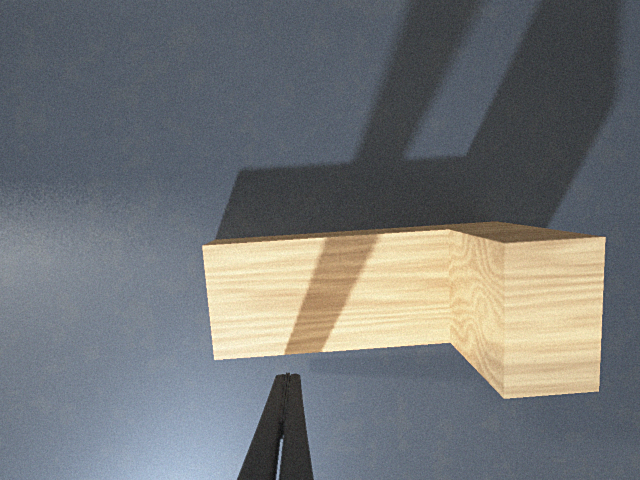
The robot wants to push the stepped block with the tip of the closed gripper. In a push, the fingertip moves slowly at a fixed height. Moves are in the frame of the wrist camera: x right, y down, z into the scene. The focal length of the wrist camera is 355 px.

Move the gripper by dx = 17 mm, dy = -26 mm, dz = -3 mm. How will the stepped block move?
It slides, and turns clockwise by about 15° (seen from above).

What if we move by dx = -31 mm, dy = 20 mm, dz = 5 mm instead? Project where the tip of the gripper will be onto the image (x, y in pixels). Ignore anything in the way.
[211, 425]

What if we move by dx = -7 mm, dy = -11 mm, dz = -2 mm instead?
[270, 353]

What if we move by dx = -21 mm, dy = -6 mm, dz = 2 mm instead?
[235, 362]
